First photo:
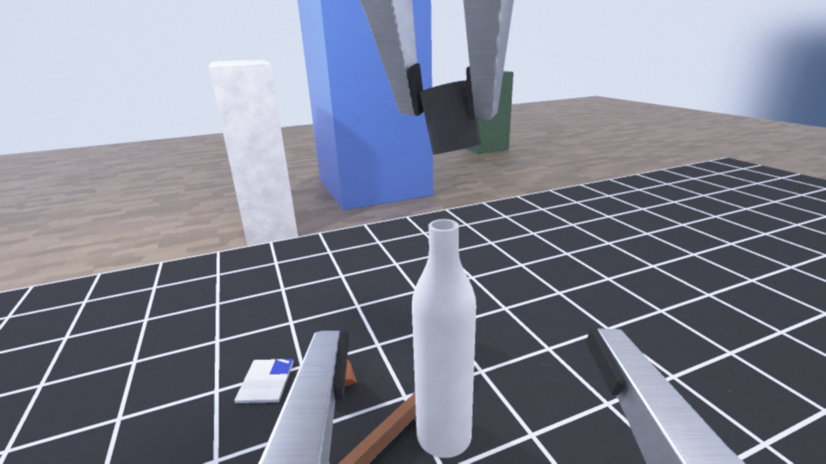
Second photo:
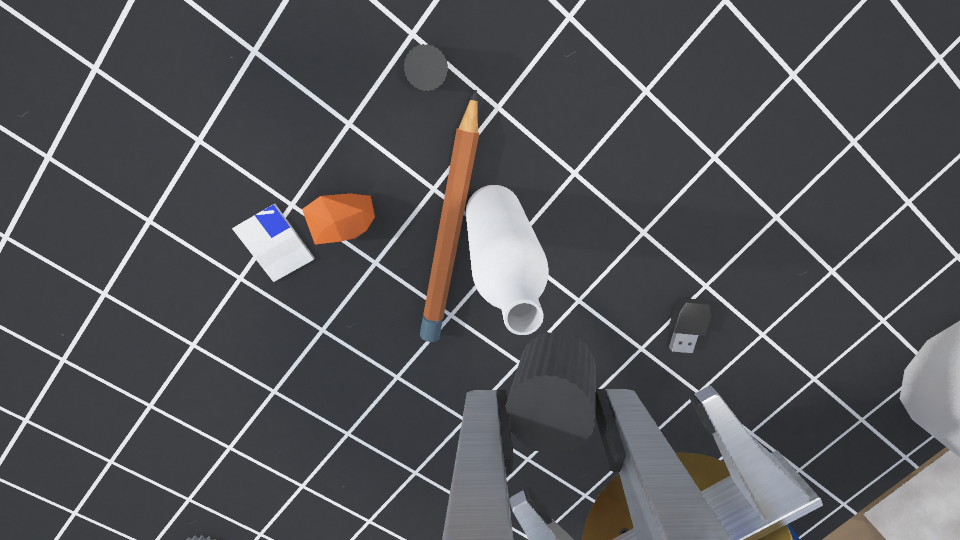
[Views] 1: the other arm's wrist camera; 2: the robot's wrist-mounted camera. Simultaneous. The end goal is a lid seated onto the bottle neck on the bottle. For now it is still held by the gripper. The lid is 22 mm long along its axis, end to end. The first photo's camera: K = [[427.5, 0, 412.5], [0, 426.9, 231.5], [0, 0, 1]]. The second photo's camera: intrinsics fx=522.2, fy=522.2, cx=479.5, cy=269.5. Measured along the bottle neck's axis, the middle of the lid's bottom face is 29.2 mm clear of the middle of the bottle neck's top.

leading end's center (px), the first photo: (456, 149)
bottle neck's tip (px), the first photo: (443, 224)
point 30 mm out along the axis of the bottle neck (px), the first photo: (443, 147)
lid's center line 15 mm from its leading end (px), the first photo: (448, 106)
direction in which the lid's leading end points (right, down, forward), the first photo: [0.22, 0.95, 0.20]
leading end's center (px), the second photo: (557, 365)
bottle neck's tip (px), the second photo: (523, 317)
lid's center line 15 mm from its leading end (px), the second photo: (552, 398)
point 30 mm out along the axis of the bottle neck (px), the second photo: (540, 376)
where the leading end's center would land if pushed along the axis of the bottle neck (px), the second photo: (538, 310)
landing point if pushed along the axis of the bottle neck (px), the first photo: (455, 224)

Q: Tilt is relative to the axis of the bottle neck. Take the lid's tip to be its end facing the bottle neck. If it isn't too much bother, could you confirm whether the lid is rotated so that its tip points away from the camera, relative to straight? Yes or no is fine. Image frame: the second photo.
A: Yes

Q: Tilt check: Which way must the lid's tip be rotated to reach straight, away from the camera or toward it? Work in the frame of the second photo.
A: The tip must be rotated 10° toward the camera.

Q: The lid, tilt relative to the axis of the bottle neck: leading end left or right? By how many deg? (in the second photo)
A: 13° right

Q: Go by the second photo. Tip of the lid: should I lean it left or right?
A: Left.

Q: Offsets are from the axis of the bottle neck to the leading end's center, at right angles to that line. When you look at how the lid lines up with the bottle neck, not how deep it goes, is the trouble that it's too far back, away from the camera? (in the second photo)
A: No

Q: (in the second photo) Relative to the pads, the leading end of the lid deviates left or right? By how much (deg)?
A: 16° right

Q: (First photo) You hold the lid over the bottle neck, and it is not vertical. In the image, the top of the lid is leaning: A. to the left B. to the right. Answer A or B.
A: A

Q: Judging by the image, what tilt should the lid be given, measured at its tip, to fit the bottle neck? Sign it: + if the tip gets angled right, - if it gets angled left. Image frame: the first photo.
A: -12°
